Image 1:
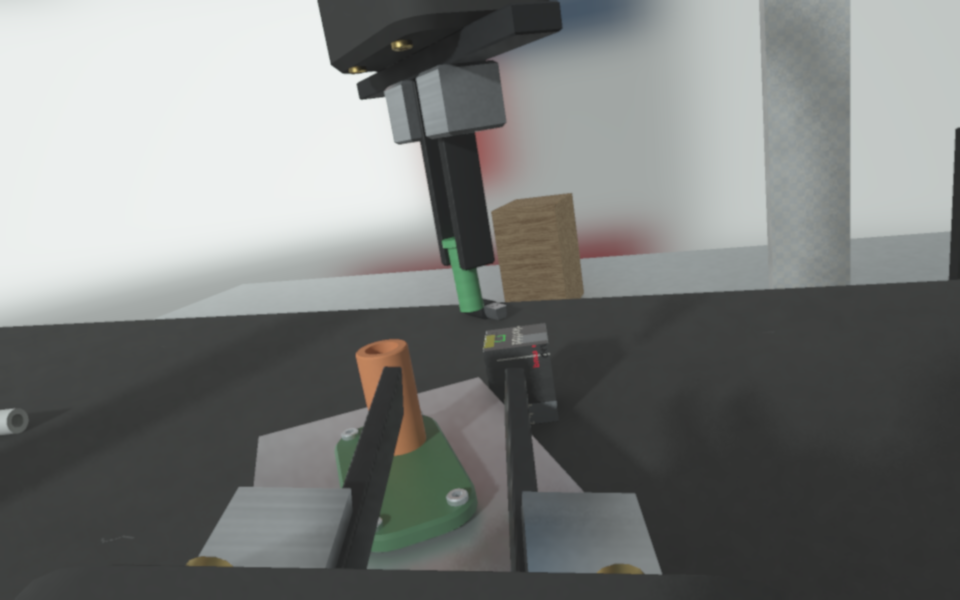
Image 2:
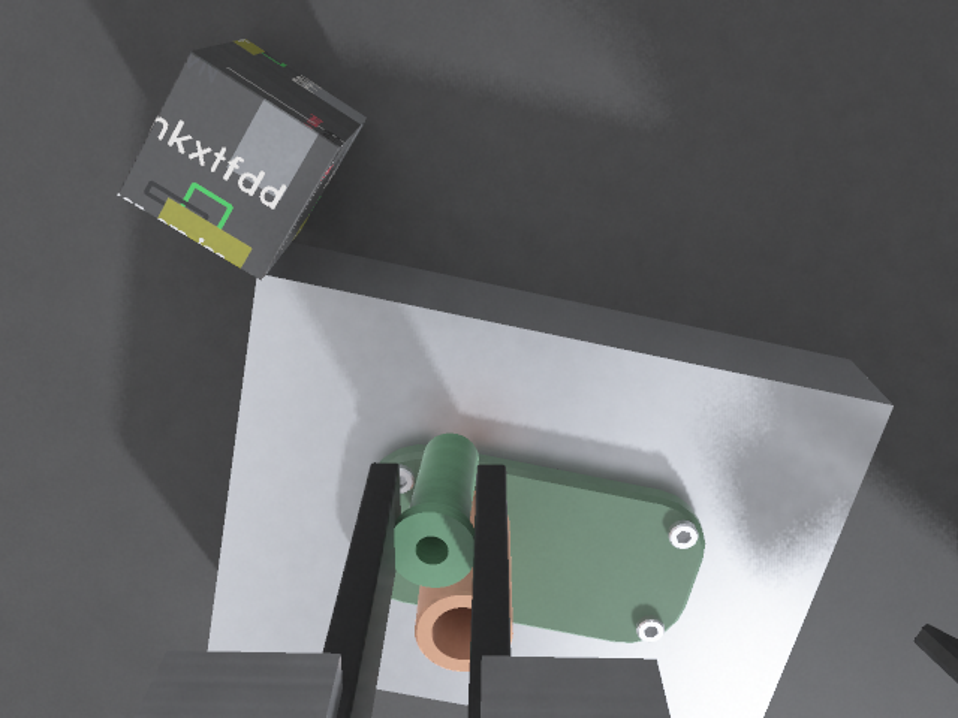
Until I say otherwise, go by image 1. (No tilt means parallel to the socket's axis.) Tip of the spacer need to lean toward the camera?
No

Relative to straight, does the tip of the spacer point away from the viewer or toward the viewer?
toward

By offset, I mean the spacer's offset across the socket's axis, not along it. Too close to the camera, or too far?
Too far.

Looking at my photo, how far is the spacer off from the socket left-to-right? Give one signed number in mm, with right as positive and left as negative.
+27.7 mm
